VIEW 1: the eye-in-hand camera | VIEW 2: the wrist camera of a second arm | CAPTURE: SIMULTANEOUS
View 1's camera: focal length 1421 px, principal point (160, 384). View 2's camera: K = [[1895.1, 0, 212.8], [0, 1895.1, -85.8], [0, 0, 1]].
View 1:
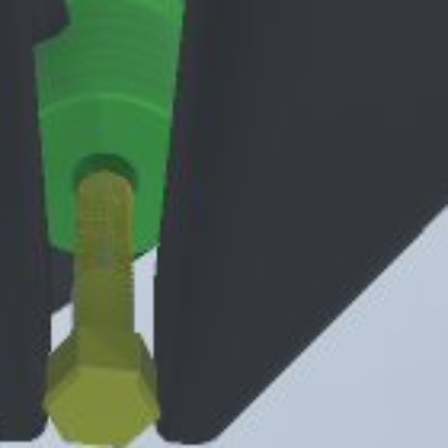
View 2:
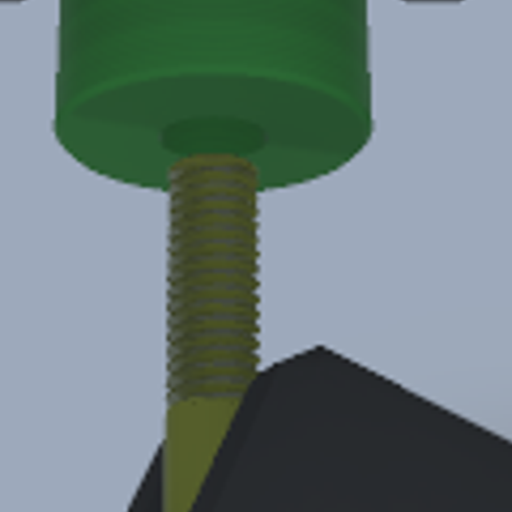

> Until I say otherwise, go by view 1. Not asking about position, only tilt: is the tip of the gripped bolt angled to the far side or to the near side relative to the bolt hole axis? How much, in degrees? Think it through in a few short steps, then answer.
Tip at (104, 193)
20 mm back along its center line: (102, 348)
If it were straight, that would be at (102, 348)
The difference has a component of 0.0 px to the near side
At about 9.84 px/mm, that's 0.0 / 9.84 = 0.0 mm
Its tail end leans asin(0.0 / 20) = 0° that way
Answer: 0°
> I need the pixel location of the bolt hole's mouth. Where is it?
(104, 181)
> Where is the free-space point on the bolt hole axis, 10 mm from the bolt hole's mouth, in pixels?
(103, 252)
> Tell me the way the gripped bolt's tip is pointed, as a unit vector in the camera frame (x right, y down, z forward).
[-0.02, -0.68, 0.73]
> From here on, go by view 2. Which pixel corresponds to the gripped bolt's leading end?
(213, 169)
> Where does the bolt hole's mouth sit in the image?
(213, 138)
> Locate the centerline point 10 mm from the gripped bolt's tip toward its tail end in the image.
(213, 351)
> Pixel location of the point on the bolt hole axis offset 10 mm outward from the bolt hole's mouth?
(213, 317)
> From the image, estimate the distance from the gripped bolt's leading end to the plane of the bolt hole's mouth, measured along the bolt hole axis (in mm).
1.8 mm
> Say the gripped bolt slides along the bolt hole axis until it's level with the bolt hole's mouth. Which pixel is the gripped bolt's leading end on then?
(213, 138)
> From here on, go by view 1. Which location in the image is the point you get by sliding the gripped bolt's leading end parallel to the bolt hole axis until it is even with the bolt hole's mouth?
(104, 181)
